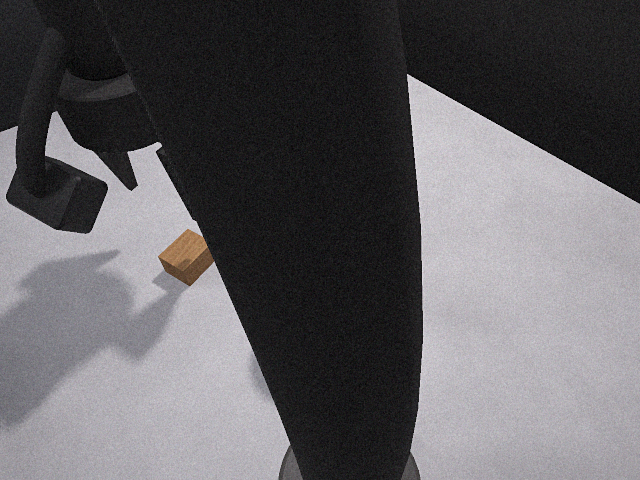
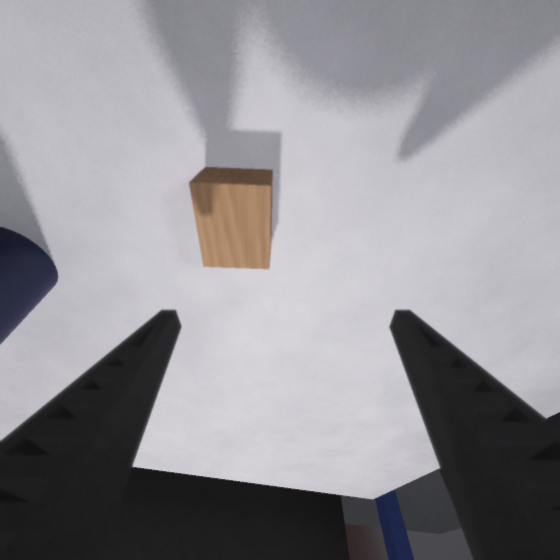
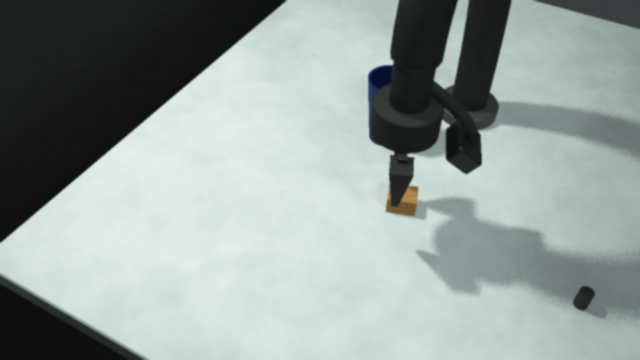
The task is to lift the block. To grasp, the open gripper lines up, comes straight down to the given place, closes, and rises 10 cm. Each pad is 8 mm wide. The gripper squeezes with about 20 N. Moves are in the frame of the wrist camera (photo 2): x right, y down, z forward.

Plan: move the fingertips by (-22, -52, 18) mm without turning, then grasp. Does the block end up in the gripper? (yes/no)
yes
